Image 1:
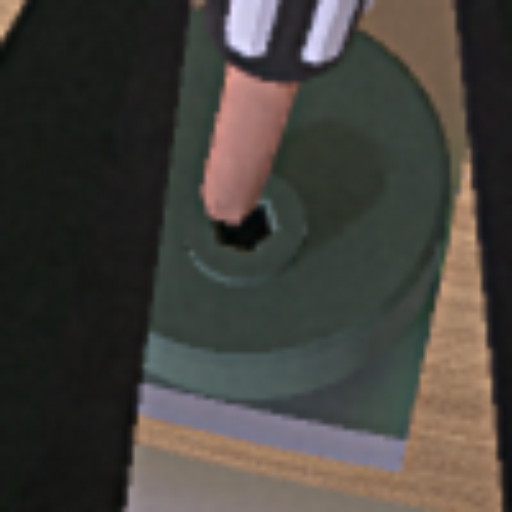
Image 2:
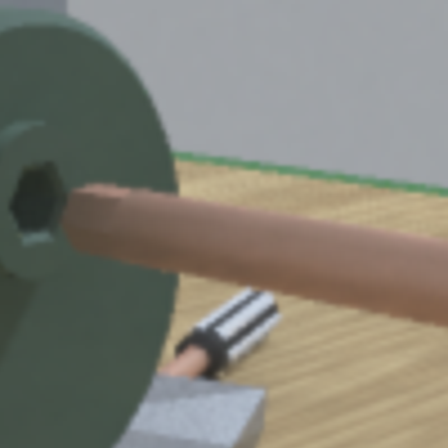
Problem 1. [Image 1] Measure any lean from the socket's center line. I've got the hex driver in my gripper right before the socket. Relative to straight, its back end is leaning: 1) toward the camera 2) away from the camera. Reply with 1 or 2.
1

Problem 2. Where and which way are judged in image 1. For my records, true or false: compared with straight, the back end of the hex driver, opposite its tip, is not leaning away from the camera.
True

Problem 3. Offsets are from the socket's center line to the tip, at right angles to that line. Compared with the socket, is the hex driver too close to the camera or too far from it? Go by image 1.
Too far

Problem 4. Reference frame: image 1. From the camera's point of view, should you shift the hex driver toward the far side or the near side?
The near side

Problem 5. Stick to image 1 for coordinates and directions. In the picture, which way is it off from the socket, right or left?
left

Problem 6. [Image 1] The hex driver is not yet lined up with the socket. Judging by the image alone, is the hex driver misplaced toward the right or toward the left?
Toward the left

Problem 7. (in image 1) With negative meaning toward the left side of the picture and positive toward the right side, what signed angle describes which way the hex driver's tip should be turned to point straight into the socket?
+8°
